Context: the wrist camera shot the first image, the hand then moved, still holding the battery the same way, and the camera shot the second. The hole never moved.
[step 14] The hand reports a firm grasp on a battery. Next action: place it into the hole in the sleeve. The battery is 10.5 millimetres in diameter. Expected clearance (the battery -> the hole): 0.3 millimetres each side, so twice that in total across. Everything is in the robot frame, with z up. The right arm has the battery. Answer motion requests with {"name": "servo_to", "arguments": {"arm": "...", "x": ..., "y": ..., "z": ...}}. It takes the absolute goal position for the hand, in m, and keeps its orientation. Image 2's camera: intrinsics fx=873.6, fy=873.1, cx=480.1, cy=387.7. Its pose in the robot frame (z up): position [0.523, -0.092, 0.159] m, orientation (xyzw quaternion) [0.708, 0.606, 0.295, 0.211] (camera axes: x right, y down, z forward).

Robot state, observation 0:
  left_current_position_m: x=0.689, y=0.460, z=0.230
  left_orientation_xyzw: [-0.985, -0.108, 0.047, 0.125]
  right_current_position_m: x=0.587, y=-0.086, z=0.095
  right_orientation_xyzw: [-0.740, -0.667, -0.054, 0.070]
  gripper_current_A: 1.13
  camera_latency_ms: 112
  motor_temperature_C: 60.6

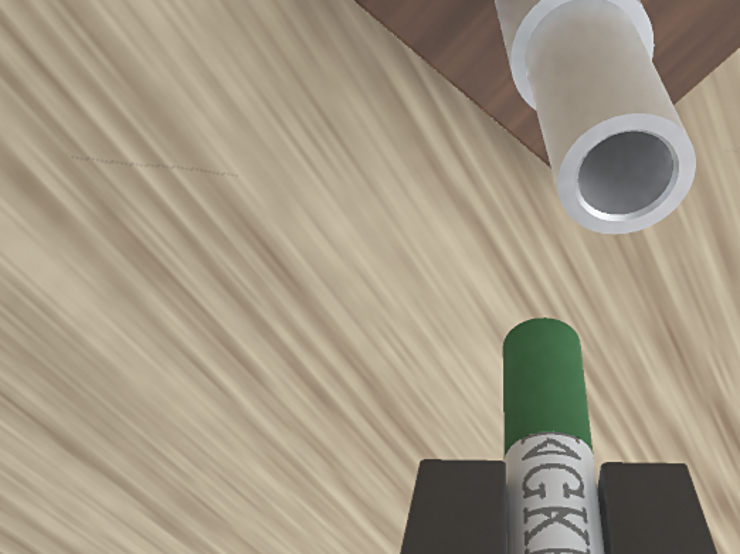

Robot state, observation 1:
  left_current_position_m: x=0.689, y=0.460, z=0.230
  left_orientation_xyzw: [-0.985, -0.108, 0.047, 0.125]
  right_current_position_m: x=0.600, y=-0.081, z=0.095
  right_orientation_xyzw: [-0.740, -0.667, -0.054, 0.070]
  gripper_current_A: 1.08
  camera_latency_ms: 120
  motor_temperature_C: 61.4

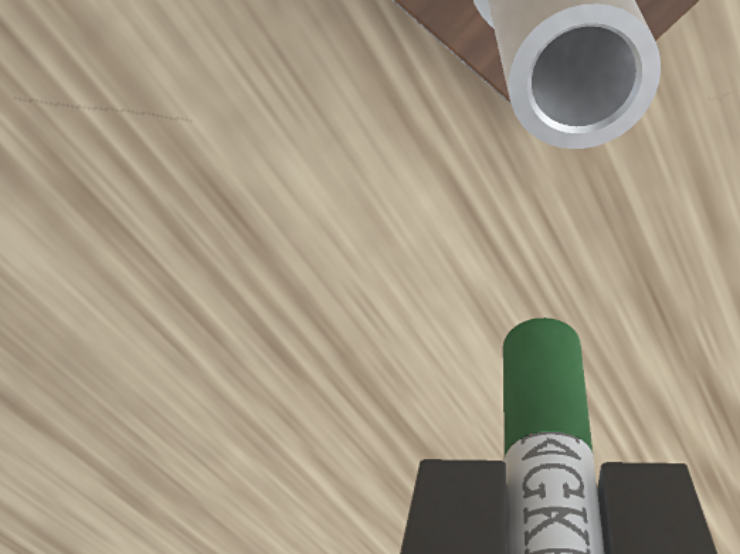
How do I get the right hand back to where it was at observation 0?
{"name": "servo_to", "arguments": {"arm": "right", "x": 0.587, "y": -0.086, "z": 0.095}}
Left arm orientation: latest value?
[-0.985, -0.108, 0.047, 0.125]
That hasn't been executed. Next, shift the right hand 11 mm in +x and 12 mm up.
{"name": "servo_to", "arguments": {"arm": "right", "x": 0.611, "y": -0.081, "z": 0.107}}
